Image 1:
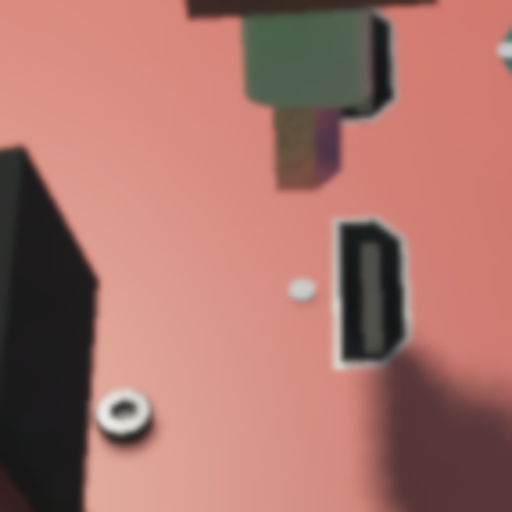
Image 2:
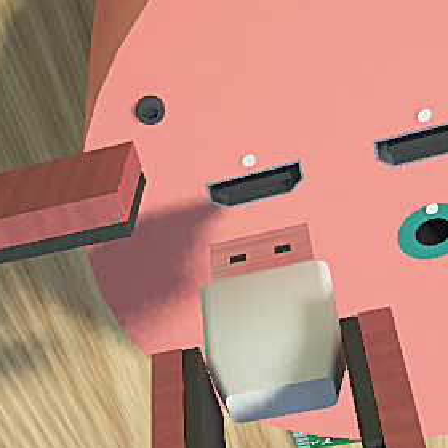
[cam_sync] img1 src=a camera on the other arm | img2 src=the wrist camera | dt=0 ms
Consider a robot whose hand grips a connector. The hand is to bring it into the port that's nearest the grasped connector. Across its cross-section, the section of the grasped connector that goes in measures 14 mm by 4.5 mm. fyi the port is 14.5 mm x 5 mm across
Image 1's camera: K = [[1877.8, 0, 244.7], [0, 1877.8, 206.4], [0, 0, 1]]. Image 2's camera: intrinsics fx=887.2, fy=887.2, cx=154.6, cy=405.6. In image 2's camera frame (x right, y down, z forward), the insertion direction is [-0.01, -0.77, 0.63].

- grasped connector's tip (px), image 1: [310, 123]
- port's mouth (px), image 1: [371, 289]
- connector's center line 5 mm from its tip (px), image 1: [309, 70]
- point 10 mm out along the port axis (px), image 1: [365, 198]
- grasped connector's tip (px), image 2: [260, 243]
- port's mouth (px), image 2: [255, 186]
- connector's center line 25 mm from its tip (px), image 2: [279, 382]
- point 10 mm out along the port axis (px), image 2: [261, 227]
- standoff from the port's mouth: 17.7 mm
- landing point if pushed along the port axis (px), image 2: [250, 168]
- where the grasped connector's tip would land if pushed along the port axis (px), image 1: [325, 291]

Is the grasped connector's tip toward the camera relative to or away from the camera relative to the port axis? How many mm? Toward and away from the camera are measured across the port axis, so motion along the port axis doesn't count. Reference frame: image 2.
toward, 3.5 mm

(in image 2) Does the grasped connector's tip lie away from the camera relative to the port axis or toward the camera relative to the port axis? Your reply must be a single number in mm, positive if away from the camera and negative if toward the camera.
-3.5

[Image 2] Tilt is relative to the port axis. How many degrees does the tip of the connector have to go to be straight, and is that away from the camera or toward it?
3°, away from the camera

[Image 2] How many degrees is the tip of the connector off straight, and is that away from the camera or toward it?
3°, toward the camera

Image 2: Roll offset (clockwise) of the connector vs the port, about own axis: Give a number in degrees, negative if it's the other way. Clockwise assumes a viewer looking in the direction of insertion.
1

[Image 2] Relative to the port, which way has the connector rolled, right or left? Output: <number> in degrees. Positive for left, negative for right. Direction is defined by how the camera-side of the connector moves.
-1
